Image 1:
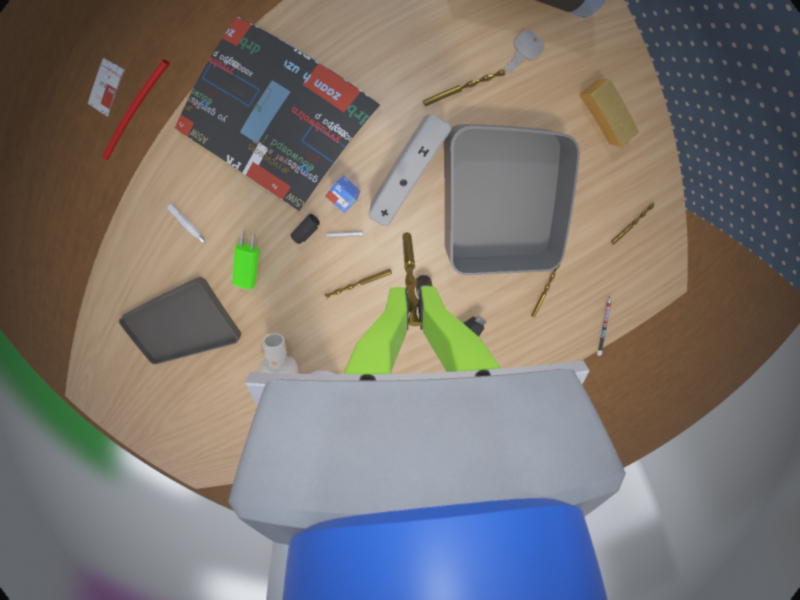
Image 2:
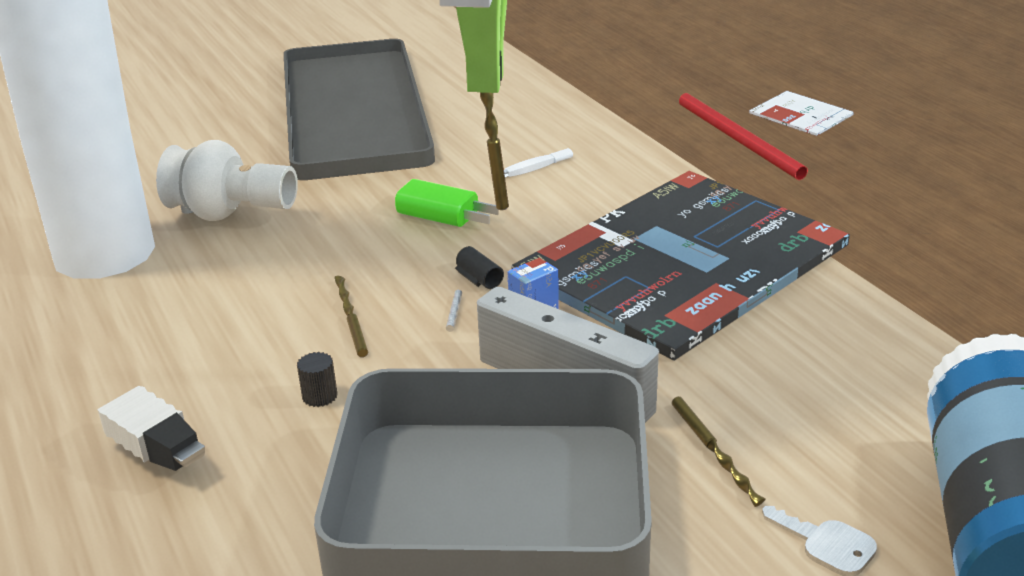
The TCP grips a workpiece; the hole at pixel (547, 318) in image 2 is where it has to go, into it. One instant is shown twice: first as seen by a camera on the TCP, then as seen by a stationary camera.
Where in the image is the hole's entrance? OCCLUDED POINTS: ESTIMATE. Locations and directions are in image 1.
(403, 182)
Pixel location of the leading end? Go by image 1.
(406, 236)
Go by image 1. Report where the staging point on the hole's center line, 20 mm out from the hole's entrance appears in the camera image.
(404, 188)
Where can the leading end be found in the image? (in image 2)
(502, 207)
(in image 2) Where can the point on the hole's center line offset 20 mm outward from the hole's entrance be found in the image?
(547, 285)
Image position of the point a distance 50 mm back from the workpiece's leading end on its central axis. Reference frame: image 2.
(489, 112)
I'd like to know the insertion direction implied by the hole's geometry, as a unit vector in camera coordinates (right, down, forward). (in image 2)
[0.03, 0.84, 0.54]
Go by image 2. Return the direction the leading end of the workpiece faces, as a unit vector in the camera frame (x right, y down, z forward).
[0.12, 0.84, 0.53]
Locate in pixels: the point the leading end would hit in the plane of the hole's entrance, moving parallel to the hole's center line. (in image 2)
(507, 316)
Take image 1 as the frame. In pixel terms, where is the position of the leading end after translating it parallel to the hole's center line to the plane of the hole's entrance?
(403, 206)
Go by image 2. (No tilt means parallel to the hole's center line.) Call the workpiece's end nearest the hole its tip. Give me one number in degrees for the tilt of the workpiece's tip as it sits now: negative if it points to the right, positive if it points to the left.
-5.1°
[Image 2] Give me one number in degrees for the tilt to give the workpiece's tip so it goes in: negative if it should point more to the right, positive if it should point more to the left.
+5.1°
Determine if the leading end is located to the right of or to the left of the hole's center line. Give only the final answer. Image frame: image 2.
left
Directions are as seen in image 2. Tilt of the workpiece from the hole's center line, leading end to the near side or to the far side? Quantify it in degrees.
near side, 0.7°
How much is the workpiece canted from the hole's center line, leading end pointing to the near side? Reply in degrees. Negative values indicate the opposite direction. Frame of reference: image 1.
+5.0
